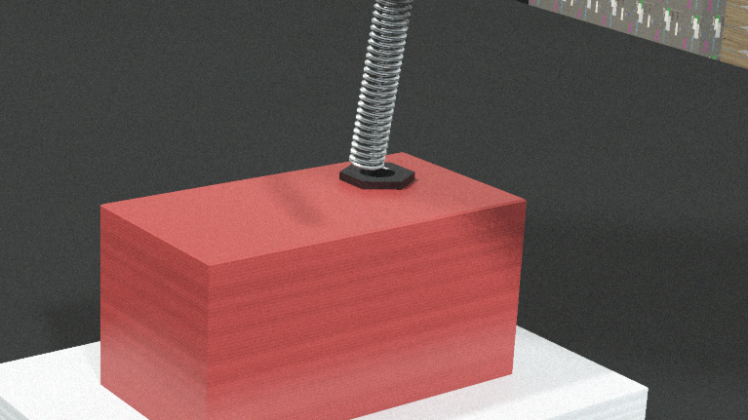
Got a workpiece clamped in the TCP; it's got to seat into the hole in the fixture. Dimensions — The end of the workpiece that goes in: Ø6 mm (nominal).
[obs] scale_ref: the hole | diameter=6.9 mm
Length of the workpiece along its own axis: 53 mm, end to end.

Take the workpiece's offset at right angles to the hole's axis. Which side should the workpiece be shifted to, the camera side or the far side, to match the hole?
The far side, 52.8 mm.
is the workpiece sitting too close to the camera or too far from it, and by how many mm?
too close to the camera, 52.8 mm
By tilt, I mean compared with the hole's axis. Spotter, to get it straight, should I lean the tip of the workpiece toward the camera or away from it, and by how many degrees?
Toward the camera, 4°
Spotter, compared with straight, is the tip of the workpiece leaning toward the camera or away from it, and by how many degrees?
Away from the camera, 4°
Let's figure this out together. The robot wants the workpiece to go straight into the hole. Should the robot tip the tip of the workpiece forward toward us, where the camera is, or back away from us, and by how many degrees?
Forward toward us, 4 degrees.
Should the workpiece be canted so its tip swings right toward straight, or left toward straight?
Right
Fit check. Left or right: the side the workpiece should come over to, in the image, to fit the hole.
Right
